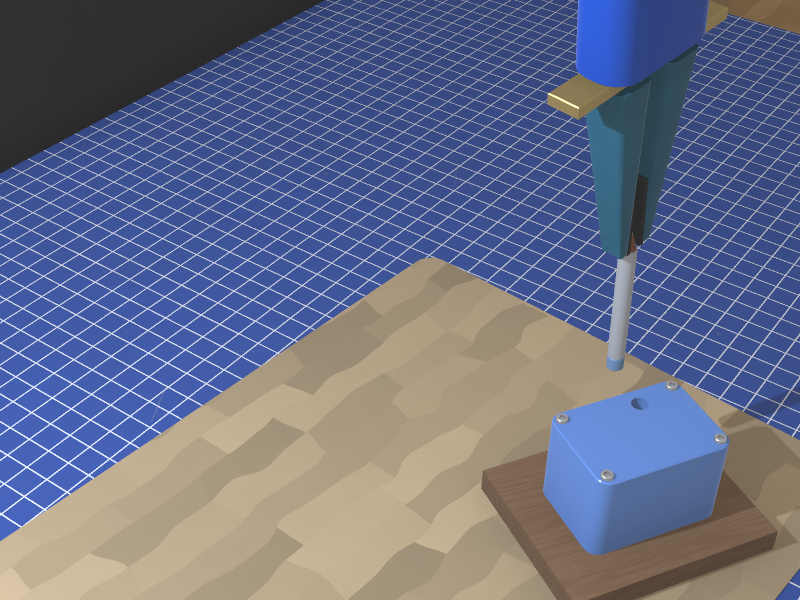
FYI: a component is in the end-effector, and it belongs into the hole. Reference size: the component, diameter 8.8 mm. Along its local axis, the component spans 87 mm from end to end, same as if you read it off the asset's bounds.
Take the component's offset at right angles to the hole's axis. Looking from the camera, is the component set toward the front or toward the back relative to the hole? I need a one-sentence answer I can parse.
It is set toward the back.
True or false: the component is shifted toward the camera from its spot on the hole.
False
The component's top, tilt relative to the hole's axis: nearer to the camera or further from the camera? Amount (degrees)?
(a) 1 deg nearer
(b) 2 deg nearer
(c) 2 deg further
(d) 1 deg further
b
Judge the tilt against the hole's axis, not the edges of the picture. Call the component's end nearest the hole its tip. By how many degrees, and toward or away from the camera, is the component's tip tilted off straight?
2 degrees, away from the camera.
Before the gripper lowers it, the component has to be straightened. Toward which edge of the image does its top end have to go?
Right
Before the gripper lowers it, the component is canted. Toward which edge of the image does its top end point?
Left
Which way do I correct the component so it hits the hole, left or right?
right
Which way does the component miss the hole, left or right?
left
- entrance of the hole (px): (639, 403)
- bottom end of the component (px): (614, 366)
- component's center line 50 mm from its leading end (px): (623, 290)
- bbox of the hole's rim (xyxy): [630, 397, 649, 409]
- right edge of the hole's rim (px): (649, 405)
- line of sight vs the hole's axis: 49 deg
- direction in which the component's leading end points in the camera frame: [0.02, 0.78, 0.63]
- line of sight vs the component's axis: 48 deg
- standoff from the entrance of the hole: 13.6 mm
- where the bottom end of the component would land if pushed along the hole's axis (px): (611, 386)
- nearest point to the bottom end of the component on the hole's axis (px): (643, 383)
